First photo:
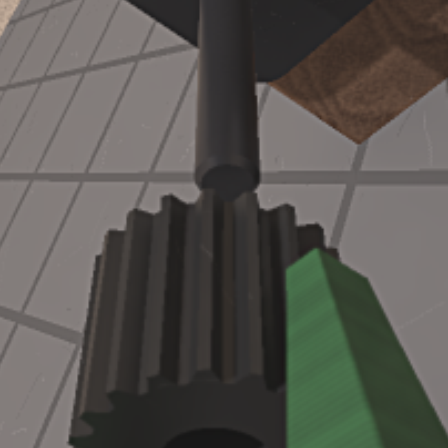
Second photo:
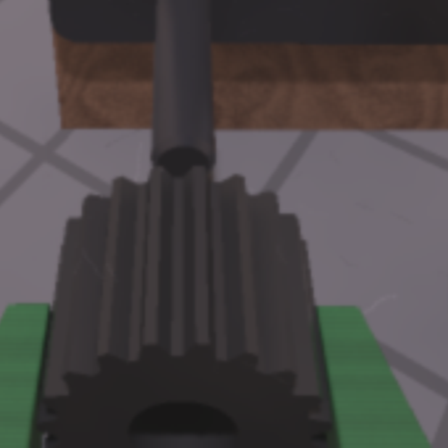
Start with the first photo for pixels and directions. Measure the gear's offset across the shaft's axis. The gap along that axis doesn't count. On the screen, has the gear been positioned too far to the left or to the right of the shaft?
It has been positioned too far to the left.
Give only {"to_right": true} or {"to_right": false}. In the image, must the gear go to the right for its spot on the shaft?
{"to_right": true}
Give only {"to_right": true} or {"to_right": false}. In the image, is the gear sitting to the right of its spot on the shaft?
{"to_right": false}
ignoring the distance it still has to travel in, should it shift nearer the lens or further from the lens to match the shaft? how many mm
further from the lens, 1.1 mm
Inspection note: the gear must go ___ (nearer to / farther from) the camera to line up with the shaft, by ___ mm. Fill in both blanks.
Farther from, 1.1 mm
